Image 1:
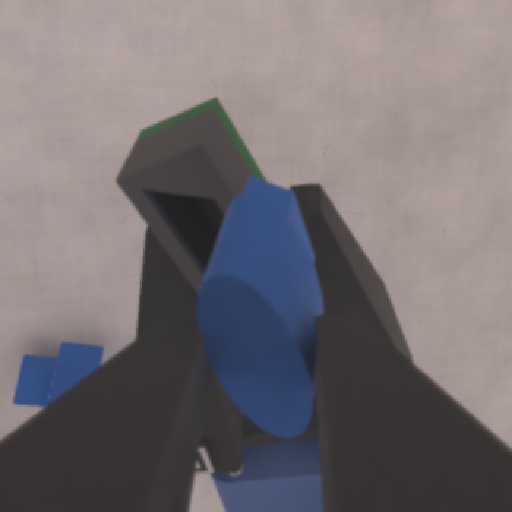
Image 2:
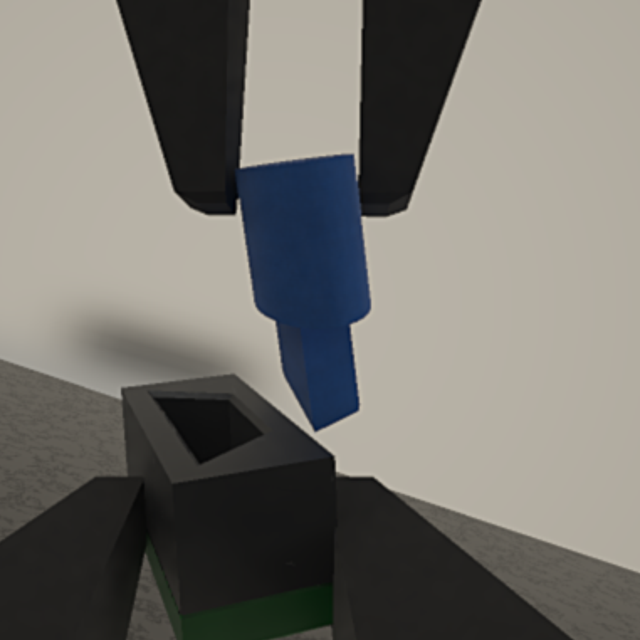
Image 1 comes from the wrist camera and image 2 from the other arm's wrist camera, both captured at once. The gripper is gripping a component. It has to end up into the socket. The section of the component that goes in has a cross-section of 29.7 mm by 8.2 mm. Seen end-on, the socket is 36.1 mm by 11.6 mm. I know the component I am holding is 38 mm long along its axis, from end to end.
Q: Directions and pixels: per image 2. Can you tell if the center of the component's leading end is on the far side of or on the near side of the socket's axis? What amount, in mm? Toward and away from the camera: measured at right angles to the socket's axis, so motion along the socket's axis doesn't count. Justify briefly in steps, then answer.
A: Image 2: leading end at (321, 398), socket at (210, 416)
Image 1: leading end at (286, 225), socket at (212, 244)
Let g be the gap along the axis, d the offset away from image 2's camera, and s the offset to the right in image 2
s ≈ 17.7 mm
In image 2 it looks 1.7 mm out along the axis: 0.95 g + 0.3 d - 0.02 s = 1.7
In image 1 it looks -7.5 mm out along the axis: 0.63 g - 0.72 d - 0.29 s = -7.5
Solving: g = 0.9 mm, d = 4.1 mm
So: 4.1 mm to the far side
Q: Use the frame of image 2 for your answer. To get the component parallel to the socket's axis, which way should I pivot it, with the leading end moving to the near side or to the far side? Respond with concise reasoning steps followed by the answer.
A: If it were straight, the component would be seen about 74° from end-on
It's seen about 71° from end-on
Its back end leans 74 - 71 = 3° to the near side, so its leading end points to the far side
So: near side
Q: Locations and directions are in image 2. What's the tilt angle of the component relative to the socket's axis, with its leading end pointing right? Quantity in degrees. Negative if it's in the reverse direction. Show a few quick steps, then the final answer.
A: Leading end at (321, 398)
30 mm back along its center line: (297, 212)
If it were straight, that would be at (315, 210)
The difference has a component of 19.1 px left
At about 6.51 px/mm, that's 19.1 / 6.51 = 2.9 mm
Its back end leans asin(2.9 / 30) = 6° that way, so its leading end points right
So: 6
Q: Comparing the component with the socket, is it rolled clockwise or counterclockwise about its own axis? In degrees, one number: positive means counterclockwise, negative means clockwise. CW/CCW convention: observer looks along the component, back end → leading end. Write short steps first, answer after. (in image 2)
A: Across its leading end, its midline runs from (298, 402) to (345, 393)
Matched to the socket, that would run from (299, 403) to (343, 392)
So it's rolled about 11° clockwise
So: -11
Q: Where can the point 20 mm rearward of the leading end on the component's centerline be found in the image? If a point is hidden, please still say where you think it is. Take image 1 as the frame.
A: (273, 290)
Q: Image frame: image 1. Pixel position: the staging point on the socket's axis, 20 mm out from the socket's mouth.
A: (198, 306)
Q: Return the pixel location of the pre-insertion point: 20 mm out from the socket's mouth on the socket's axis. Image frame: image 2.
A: (203, 288)
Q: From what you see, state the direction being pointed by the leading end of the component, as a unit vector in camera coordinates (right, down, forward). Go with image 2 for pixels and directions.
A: [0.14, 0.97, 0.20]
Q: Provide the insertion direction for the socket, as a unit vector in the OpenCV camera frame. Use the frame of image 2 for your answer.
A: [0.04, 0.99, 0.16]
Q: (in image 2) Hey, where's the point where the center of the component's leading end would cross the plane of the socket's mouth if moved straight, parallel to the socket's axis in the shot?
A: (321, 403)
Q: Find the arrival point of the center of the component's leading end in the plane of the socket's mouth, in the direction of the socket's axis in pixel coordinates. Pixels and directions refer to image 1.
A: (287, 222)
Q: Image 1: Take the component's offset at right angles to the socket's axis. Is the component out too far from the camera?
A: No
